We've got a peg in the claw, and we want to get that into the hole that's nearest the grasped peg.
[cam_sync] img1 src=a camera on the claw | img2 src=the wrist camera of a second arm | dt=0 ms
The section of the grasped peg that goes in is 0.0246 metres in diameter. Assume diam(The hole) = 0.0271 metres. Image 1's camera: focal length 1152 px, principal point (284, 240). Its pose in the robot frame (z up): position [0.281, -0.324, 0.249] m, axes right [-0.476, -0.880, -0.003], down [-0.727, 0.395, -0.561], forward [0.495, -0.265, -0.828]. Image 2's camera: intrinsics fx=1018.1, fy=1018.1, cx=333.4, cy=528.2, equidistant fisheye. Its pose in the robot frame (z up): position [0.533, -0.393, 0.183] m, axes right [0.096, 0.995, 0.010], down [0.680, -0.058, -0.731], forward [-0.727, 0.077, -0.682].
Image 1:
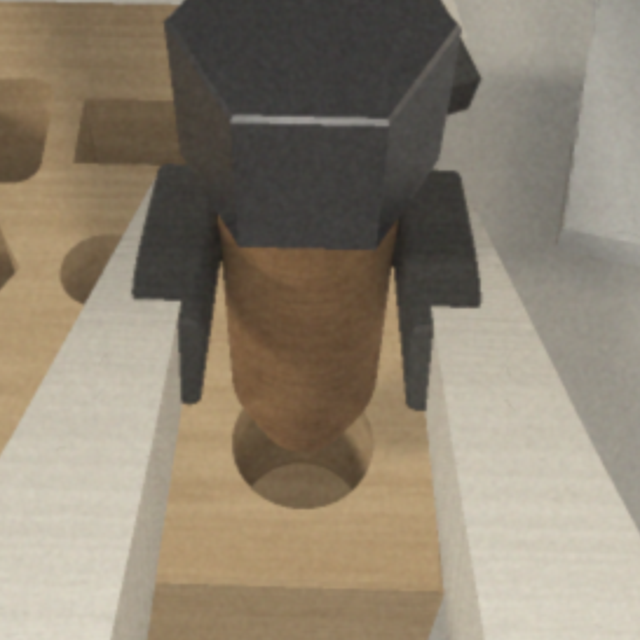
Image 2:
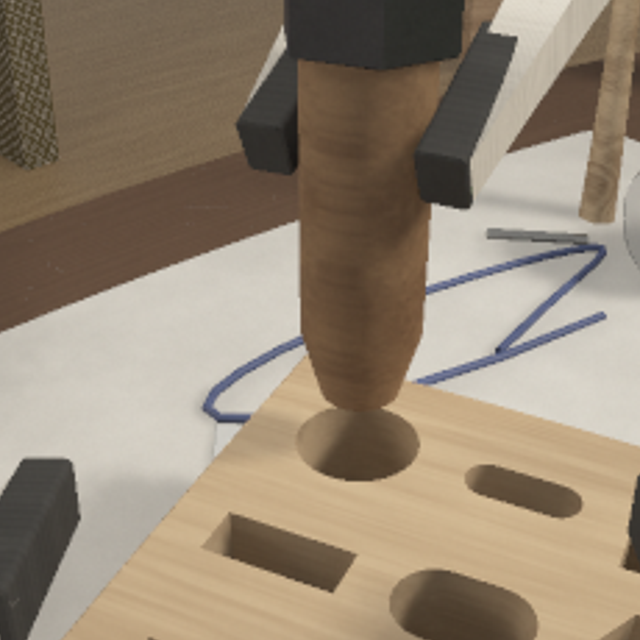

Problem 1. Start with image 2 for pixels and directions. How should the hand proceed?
It's lined up and straight, so guide it straight in.
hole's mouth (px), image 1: (302, 441)
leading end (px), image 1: (303, 409)
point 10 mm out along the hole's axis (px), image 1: (303, 419)
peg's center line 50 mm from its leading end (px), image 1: (306, 258)
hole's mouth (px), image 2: (357, 441)
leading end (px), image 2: (359, 388)
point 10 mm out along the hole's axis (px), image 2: (358, 404)
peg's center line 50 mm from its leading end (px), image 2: (366, 166)
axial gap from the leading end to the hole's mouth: 14.1 mm
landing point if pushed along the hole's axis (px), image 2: (358, 441)
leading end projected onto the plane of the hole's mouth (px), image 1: (302, 442)
